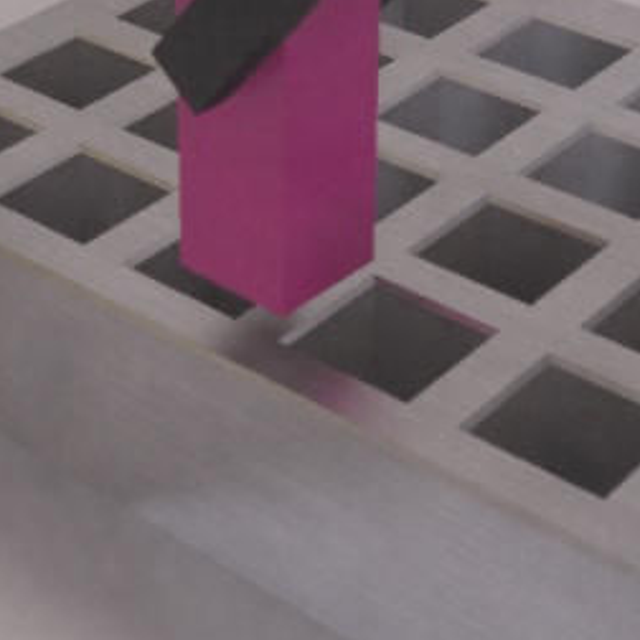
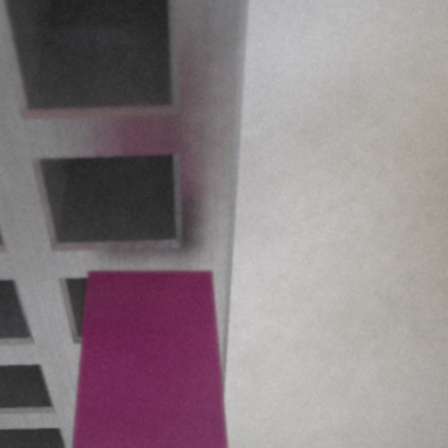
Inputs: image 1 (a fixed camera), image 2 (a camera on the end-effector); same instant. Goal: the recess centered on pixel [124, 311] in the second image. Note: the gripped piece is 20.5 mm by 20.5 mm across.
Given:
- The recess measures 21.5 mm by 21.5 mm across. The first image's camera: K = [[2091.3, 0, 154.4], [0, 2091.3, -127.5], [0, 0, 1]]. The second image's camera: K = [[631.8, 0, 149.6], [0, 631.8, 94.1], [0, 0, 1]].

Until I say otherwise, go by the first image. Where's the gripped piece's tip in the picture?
[277, 265]
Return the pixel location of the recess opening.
[226, 259]
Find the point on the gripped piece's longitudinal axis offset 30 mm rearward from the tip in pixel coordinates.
[277, 88]
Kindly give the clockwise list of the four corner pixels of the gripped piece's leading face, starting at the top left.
[186, 267], [272, 217], [368, 263], [282, 317]
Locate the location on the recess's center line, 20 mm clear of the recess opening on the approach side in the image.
[225, 148]
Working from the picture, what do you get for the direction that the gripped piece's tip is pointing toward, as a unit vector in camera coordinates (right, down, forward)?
[0.02, 0.93, 0.38]
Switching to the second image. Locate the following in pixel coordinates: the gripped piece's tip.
[150, 303]
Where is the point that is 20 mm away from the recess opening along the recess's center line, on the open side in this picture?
[121, 413]
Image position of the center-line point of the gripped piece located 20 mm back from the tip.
[150, 420]
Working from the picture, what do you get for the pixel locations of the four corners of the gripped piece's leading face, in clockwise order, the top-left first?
[91, 270], [208, 270], [202, 333], [97, 333]
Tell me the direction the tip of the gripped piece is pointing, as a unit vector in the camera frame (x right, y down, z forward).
[0.00, -0.63, 0.78]
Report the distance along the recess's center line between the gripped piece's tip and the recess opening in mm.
8.0 mm
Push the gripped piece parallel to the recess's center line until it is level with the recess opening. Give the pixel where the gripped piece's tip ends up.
[150, 265]
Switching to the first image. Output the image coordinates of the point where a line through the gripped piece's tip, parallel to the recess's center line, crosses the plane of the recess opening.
[277, 310]
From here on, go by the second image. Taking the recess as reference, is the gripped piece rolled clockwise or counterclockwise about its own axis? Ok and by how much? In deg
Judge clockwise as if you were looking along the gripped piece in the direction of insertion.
Clockwise, 3 degrees
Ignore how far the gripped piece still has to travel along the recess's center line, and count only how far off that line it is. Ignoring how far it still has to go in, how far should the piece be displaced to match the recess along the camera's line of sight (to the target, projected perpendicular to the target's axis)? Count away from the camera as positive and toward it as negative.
+15.4 mm
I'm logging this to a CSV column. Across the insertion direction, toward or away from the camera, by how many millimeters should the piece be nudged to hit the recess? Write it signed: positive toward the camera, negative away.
-15.4
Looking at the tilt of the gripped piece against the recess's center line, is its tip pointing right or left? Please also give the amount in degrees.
0 degrees
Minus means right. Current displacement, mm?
-4.7 mm
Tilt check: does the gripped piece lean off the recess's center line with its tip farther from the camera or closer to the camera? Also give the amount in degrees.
0 degrees
